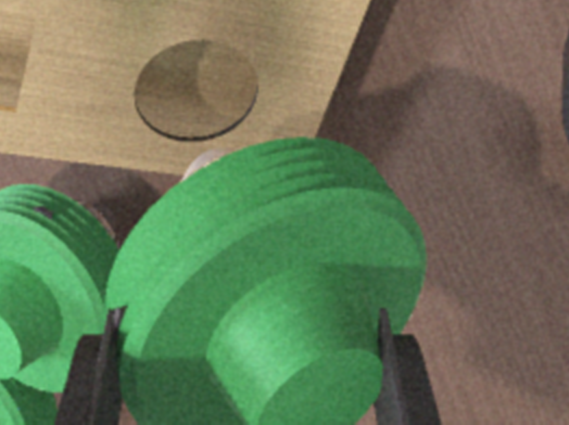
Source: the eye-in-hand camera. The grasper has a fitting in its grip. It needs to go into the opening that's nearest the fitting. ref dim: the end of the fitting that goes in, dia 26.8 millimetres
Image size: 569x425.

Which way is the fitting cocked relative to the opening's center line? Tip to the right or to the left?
Left
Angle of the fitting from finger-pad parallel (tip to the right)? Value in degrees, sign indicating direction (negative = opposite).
-21
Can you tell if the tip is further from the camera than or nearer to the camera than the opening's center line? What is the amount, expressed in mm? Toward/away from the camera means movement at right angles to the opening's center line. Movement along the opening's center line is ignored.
9.4 mm further
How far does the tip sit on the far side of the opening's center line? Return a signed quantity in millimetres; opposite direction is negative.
+9.4
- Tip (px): (216, 173)
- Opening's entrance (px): (196, 92)
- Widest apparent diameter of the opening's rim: 125 px
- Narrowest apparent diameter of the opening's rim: 101 px
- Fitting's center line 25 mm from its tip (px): (258, 264)
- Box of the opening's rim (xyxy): [134, 39, 258, 142]
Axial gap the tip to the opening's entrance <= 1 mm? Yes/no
No
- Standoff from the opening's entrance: 17.1 mm
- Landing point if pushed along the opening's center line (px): (208, 122)
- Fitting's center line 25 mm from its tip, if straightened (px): (230, 271)
